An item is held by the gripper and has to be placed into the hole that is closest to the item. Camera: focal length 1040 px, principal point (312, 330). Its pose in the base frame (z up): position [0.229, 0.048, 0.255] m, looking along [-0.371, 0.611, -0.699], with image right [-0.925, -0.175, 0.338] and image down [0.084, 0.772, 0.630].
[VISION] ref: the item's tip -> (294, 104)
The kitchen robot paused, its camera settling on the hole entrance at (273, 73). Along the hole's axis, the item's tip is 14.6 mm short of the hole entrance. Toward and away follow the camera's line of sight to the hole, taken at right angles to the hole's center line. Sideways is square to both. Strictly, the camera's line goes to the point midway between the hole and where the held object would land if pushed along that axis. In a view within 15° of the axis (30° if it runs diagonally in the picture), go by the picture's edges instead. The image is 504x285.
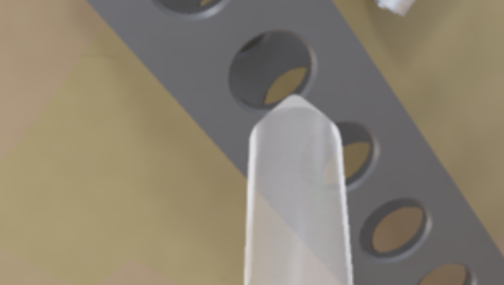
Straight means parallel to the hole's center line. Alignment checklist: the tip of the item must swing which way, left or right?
left
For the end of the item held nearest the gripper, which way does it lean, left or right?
left
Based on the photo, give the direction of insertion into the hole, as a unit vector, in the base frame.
[0.00, 0.00, -1.00]
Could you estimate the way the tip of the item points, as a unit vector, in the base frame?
[-0.31, -0.06, -0.95]
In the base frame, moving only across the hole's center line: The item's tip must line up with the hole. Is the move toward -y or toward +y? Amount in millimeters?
0.0 mm
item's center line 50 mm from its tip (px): (297, 247)
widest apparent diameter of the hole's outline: 86 px
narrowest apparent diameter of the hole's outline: 73 px
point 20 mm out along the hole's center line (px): (302, 117)
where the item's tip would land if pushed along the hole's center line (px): (273, 73)
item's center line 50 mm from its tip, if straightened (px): (384, 236)
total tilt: 18°
